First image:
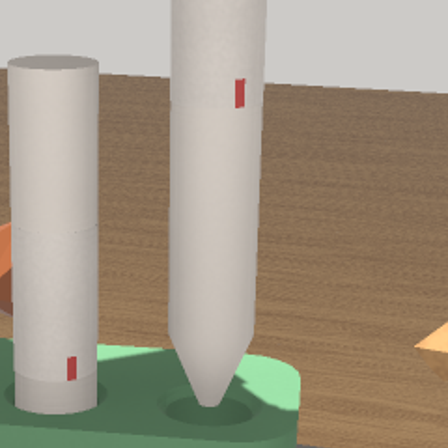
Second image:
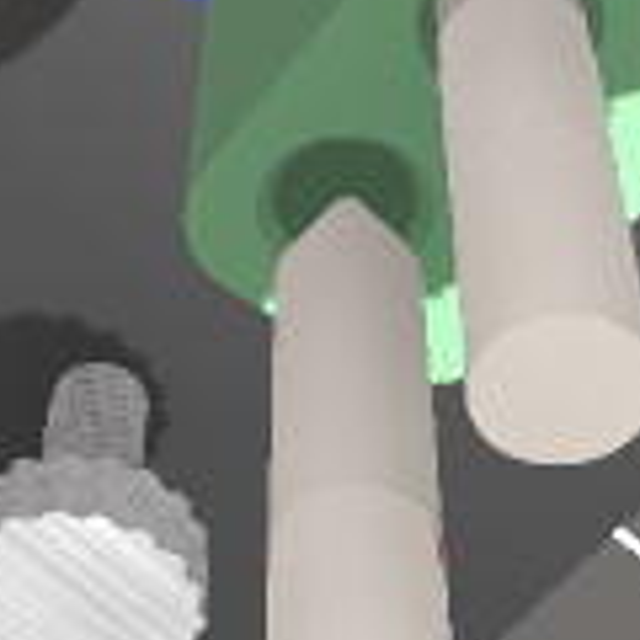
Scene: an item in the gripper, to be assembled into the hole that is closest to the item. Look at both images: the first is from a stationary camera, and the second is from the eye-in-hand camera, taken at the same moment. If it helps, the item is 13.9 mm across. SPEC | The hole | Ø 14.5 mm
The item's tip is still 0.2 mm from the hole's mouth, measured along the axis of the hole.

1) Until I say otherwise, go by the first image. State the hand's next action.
It's lined up and straight, so slide it straight in.
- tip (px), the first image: (209, 402)
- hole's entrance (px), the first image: (209, 404)
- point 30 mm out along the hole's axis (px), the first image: (217, 228)
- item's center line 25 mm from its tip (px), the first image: (212, 258)
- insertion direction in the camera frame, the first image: [0.00, 0.91, 0.41]
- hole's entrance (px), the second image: (345, 210)
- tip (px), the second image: (347, 212)
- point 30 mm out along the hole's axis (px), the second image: (346, 401)
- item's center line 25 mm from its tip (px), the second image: (351, 364)
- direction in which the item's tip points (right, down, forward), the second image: [-0.01, -0.68, 0.73]
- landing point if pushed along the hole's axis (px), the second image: (347, 211)
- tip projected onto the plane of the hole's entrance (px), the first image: (209, 403)

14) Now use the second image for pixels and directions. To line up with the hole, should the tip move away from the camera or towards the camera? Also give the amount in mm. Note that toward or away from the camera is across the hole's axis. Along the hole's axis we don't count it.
0 mm
